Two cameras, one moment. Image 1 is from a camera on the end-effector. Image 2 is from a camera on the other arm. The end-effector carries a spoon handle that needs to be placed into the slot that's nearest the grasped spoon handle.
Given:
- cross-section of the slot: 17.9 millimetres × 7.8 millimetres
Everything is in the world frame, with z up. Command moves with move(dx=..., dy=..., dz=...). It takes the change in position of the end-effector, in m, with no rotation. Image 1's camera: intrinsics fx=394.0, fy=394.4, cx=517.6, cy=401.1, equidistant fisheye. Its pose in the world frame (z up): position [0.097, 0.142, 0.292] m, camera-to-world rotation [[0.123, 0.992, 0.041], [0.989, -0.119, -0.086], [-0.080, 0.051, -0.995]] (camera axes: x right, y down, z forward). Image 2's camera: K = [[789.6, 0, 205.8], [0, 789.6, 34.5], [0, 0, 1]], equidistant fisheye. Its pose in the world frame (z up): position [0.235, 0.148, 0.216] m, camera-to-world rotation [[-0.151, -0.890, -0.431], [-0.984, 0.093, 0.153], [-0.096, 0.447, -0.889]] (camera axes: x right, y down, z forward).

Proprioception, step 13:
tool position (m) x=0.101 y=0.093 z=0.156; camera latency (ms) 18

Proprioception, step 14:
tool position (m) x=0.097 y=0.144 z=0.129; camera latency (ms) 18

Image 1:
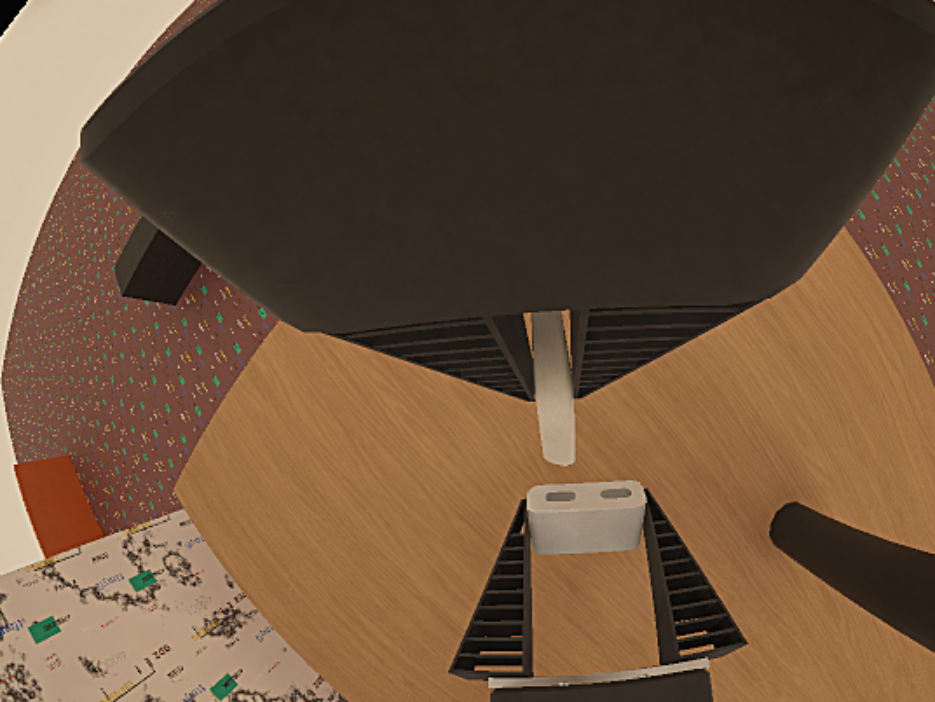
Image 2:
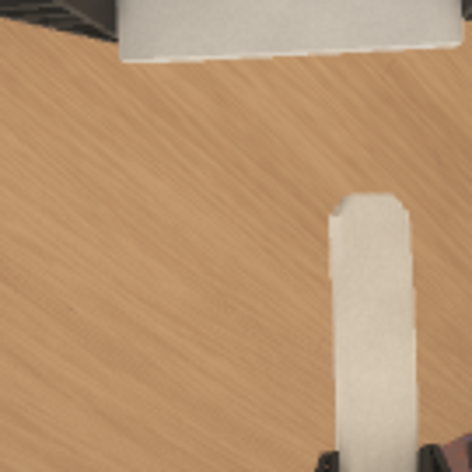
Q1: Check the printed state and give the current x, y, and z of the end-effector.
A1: x=0.097 y=0.144 z=0.129

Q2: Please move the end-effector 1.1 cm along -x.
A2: move(dx=-0.011, dy=0.000, dz=0.000)

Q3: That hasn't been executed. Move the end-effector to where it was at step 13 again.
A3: move(dx=0.004, dy=-0.051, dz=0.027)
